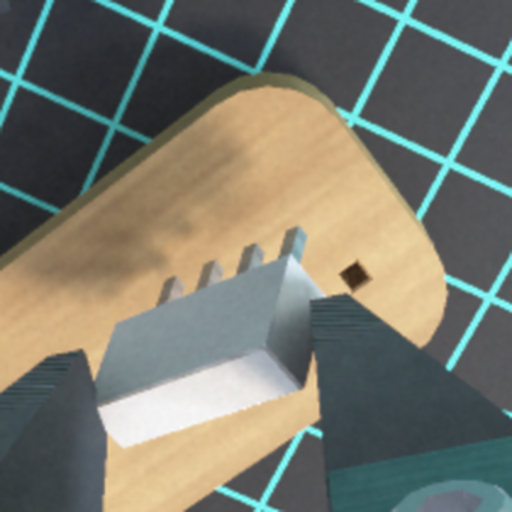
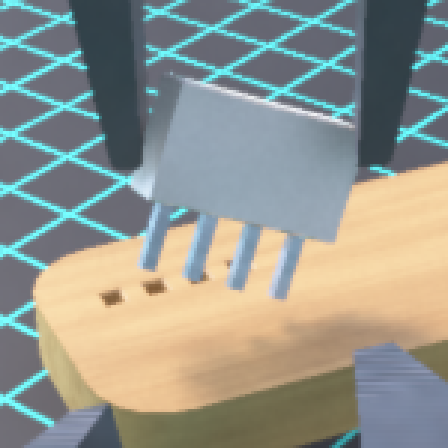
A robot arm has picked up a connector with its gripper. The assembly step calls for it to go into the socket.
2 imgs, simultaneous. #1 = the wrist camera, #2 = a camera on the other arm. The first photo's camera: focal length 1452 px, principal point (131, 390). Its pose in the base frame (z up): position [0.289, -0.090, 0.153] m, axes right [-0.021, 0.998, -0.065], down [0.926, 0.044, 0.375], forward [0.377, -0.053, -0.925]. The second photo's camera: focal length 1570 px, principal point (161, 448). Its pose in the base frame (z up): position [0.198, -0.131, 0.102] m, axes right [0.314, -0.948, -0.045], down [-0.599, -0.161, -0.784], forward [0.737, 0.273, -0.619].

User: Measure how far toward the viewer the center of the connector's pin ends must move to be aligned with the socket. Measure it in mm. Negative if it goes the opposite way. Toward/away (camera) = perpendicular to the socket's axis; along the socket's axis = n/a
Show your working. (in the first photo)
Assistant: The first photo: leading end at (234, 258), socket at (293, 318)
The second photo: leading end at (212, 283), socket at (177, 280)
Let g be the gap along the axis, d the offset away from the first photo's camera, and s the offset to the right in the first photo
s ≈ -5.7 mm
In the first photo it looks -6.6 mm out along the axis: 0.33 g + 0.94 d + 0.05 s = -6.6
In the second photo it looks -0.4 mm out along the axis: 0.85 g + 0.52 d + 0.12 s = -0.4
Solving: g = 5.7 mm, d = -8.7 mm
Answer: -8.7

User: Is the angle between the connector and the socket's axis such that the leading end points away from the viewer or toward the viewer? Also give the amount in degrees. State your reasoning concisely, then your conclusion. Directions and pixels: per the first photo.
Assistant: Leading end at (234, 258)
10 mm back along its center line: (211, 329)
If it were straight, that would be at (234, 289)
The difference has a component of 42.2 px away from the viewer
At about 10.1 px/mm, that's 42.2 / 10.1 = 4.2 mm
Its rear end leans asin(4.2 / 10) = 25° that way, so its leading end points toward the viewer
Answer: Toward, 25 degrees

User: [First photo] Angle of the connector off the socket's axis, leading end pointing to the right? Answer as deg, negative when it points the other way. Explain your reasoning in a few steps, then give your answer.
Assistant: Leading end at (234, 258)
10 mm back along its center line: (211, 329)
If it were straight, that would be at (234, 289)
The difference has a component of 25.5 px to the left
At about 10.67 px/mm, that's 25.5 / 10.67 = 2.4 mm
Its rear end leans asin(2.4 / 10) = 14° that way, so its leading end points to the right
Answer: 14

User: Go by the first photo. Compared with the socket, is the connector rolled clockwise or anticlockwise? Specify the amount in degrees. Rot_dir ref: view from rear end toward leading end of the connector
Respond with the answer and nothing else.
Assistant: Clockwise, 4 degrees

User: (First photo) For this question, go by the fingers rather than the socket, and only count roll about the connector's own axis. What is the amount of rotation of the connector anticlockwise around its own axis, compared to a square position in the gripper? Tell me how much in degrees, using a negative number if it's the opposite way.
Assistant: 24
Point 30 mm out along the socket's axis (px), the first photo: (307, 434)
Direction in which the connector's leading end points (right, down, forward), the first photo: [0.26, -0.73, 0.63]
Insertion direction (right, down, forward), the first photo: [0.07, -0.37, 0.92]
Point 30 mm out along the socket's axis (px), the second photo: (166, 24)
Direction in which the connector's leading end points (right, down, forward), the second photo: [-0.28, 0.92, 0.27]
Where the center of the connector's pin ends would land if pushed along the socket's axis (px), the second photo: (213, 328)
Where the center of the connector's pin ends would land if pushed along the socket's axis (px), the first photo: (234, 242)
